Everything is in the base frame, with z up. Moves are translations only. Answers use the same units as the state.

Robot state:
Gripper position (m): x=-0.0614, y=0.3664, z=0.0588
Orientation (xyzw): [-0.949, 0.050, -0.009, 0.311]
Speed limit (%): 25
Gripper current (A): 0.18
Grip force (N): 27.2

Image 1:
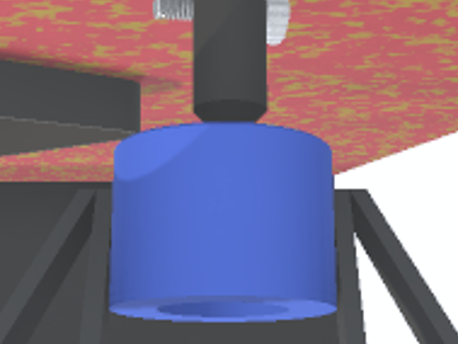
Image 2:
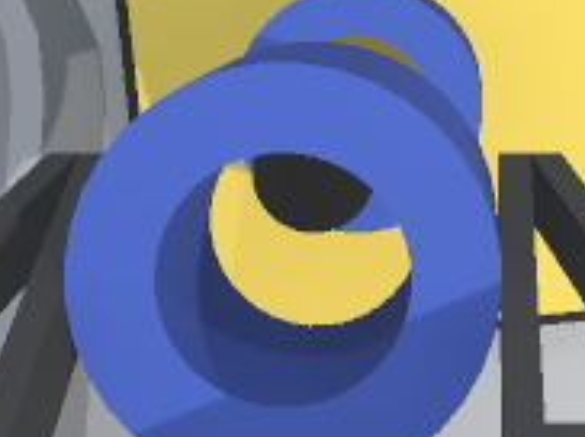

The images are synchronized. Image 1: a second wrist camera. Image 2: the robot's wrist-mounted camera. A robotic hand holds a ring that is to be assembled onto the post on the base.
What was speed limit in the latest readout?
25%
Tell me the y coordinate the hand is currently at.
0.3664
